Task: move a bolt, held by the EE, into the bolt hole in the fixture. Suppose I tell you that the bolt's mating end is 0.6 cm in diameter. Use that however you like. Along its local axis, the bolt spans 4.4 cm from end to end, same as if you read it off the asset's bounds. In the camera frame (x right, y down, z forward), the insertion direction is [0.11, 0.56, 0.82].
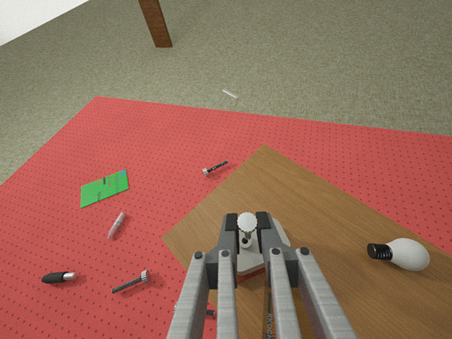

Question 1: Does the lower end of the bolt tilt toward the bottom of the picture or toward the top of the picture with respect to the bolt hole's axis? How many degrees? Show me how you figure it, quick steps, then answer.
Lower end at (247, 236)
30 mm back along its center line: (247, 227)
If it were straight, that would be at (247, 226)
The difference has a component of 0.7 px toward the bottom of the picture
At about 1.28 px/mm, that's 0.7 / 1.28 = 0.5 mm
Its top leans asin(0.5 / 30) = 1° that way, so its lower end points toward the top of the picture
=> 1° up

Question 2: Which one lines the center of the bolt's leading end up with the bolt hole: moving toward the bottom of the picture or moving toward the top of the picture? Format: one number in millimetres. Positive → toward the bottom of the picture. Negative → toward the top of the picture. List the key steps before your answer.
Lower end at (247, 236), bolt hole at (244, 240)
Gap along the axis ≈ 19.8 mm
Pushed straight in, it lands at (248, 242)
Its miss has a component of 1.6 px toward the bottom of the picture
Scale that way ≈ 1.04 px/mm
Offset = 1.6 / 1.04 = 1.5 mm
=> -1.5

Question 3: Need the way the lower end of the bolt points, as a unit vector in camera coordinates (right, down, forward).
[0.11, 0.55, 0.83]

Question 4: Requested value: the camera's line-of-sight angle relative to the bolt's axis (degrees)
14
